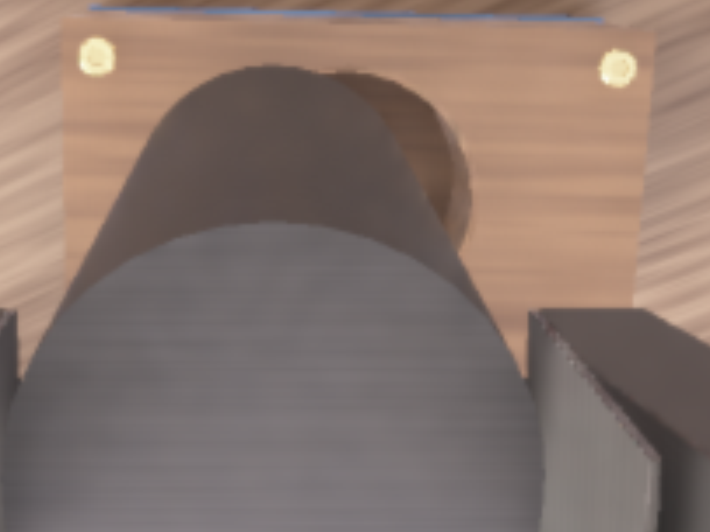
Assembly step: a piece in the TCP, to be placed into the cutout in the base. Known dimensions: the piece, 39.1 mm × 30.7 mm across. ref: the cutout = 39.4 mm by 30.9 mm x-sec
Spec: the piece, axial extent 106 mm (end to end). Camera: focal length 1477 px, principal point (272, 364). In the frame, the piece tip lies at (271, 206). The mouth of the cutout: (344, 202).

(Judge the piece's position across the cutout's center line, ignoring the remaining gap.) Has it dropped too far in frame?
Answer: No
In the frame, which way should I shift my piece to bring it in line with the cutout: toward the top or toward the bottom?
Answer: bottom
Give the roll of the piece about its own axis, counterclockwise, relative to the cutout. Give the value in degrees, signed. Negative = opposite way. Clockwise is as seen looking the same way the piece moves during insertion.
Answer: 1
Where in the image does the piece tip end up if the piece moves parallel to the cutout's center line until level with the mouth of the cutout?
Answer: (271, 186)
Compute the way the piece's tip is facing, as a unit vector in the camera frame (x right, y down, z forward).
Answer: [0.00, -0.29, 0.96]
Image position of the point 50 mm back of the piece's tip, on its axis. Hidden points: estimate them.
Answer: (272, 295)
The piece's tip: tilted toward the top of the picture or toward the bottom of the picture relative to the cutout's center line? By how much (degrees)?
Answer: up, 2°
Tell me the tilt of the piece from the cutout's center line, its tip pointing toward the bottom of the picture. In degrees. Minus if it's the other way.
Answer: -2
